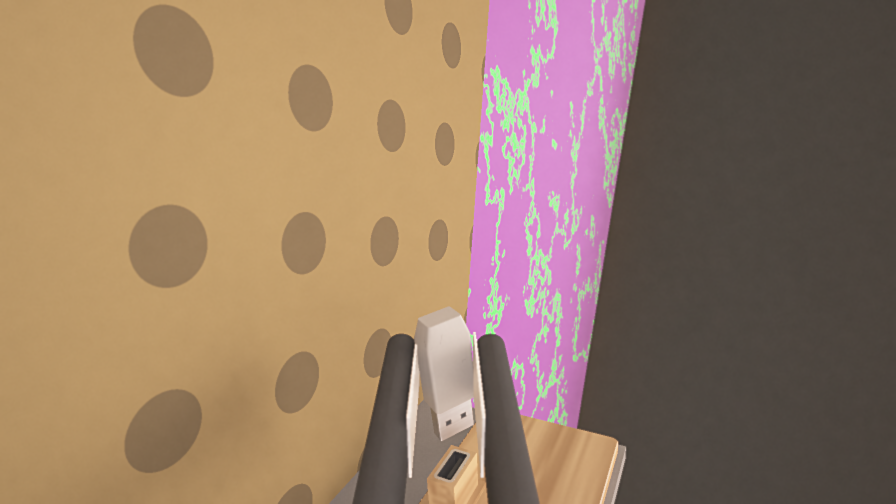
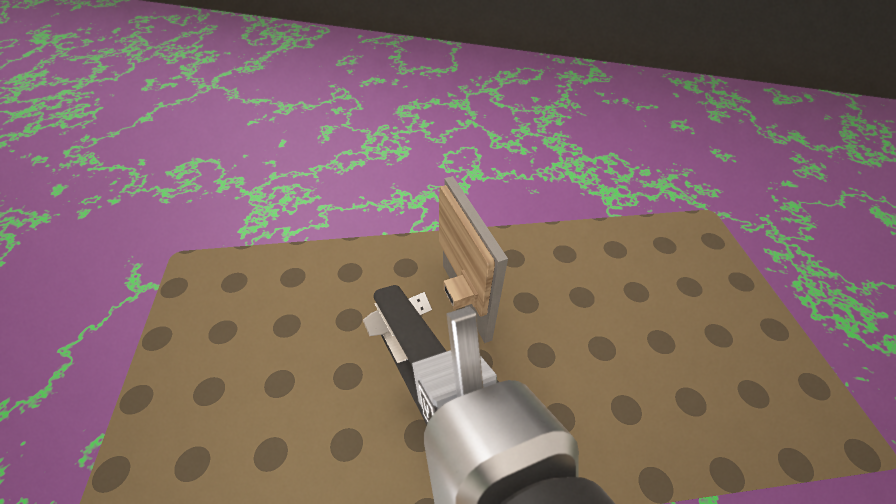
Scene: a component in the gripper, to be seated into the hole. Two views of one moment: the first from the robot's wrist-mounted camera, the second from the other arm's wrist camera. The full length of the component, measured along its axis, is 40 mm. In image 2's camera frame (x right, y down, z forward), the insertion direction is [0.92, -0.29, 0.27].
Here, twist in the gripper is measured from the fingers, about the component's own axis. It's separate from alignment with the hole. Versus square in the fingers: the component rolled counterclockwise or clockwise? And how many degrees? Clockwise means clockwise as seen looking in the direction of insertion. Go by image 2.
30 degrees counterclockwise

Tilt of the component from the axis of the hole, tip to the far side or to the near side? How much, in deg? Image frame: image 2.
3 degrees to the far side

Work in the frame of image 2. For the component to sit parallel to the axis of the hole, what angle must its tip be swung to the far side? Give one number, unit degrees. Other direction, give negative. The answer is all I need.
-3

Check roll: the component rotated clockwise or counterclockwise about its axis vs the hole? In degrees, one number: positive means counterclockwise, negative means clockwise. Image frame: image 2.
-33

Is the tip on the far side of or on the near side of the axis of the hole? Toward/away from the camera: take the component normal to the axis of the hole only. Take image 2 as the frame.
near side

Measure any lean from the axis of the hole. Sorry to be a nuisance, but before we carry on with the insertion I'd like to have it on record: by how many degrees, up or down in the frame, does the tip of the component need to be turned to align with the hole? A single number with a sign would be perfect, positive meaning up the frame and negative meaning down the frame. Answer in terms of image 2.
-5°
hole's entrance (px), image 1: (452, 465)
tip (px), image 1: (454, 429)
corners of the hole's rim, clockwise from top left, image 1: (454, 450), (467, 454), (450, 480), (436, 476)
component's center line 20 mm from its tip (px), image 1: (447, 376)
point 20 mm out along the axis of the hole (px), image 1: (448, 412)
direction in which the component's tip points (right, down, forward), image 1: [0.11, 0.91, 0.39]
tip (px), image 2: (427, 301)
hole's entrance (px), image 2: (448, 295)
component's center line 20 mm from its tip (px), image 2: (398, 314)
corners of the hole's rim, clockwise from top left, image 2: (445, 285), (452, 300), (452, 305), (444, 290)
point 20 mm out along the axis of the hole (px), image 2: (419, 305)
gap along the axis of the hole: 14.2 mm
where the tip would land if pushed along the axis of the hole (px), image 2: (448, 293)
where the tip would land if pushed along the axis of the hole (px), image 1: (456, 466)

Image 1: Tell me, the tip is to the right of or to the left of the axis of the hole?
right

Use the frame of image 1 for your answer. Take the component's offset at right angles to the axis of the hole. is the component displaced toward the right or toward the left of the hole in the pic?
toward the right
